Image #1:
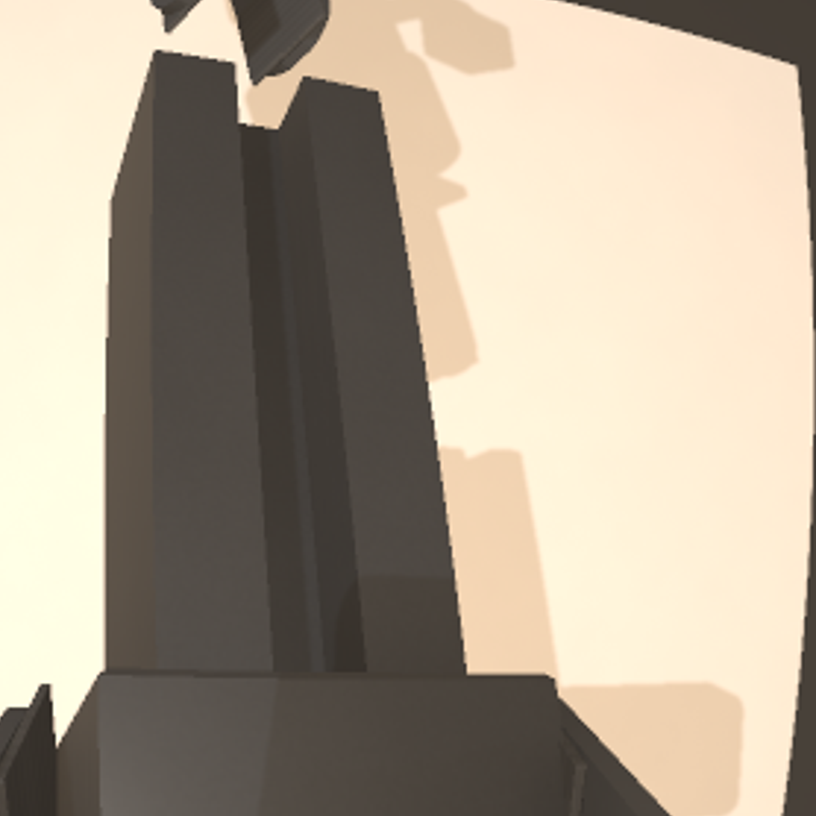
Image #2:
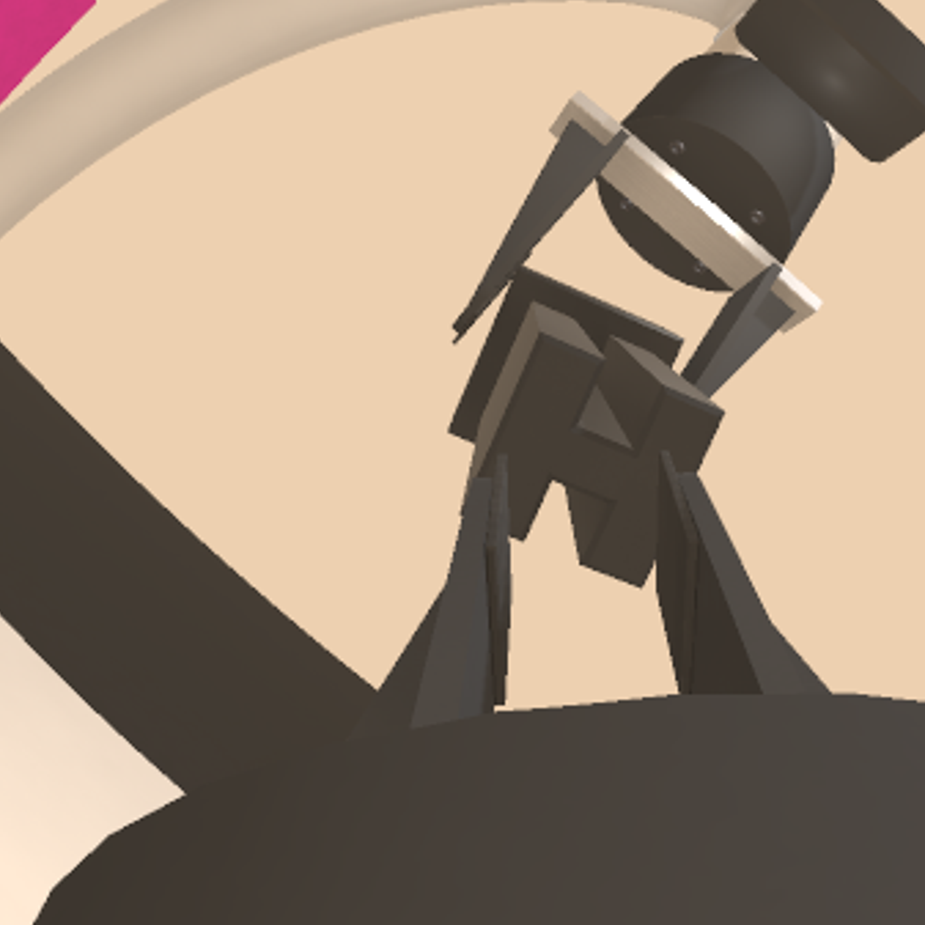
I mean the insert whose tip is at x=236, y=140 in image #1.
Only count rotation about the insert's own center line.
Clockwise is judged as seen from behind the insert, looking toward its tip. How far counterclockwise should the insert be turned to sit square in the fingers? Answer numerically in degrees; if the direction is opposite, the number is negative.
17
